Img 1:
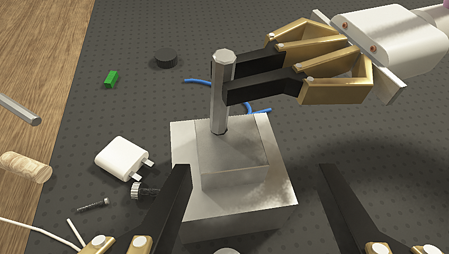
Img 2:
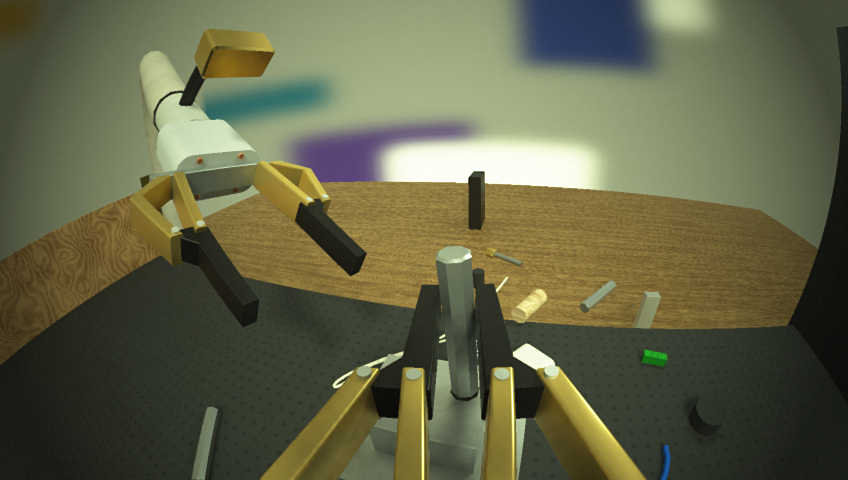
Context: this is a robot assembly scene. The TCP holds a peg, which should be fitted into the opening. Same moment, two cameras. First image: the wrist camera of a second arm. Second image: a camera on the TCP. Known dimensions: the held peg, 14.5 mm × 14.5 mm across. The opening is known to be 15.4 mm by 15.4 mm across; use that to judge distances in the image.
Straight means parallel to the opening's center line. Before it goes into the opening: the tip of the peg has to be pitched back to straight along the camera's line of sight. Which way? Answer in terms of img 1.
Toward the lens
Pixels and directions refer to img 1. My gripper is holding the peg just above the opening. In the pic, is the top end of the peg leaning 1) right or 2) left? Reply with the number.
1
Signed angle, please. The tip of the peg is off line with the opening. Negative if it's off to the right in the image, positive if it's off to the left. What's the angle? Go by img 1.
2°
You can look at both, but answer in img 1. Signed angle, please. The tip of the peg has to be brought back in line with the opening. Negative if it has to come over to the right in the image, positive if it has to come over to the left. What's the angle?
-2°
